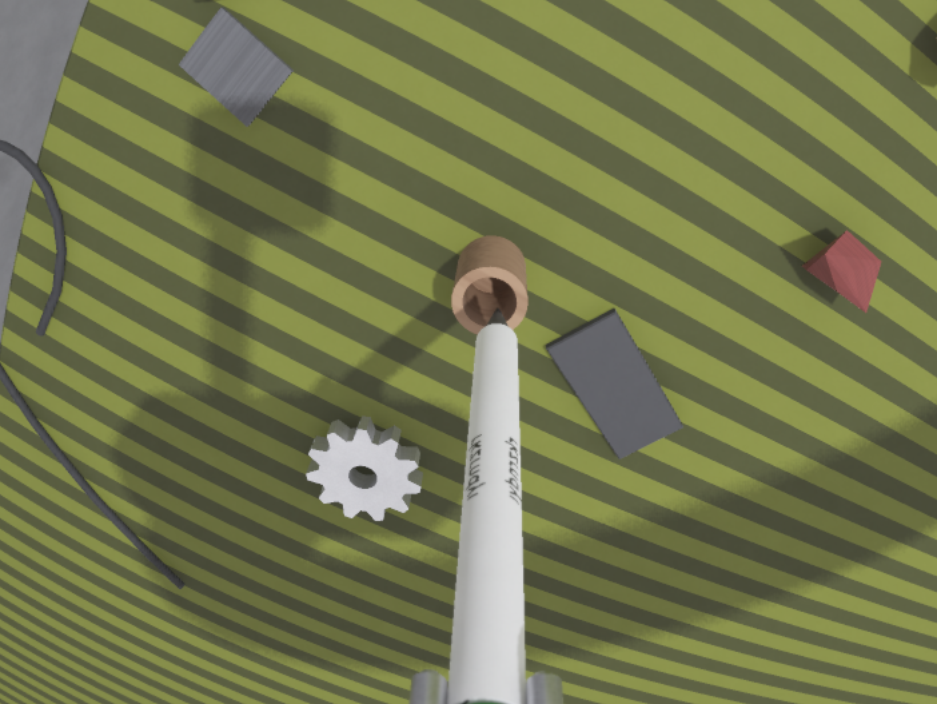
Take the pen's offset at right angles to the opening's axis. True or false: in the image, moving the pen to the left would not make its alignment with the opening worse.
True
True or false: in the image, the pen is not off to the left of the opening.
True
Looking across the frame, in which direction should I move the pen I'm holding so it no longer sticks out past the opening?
To the left.
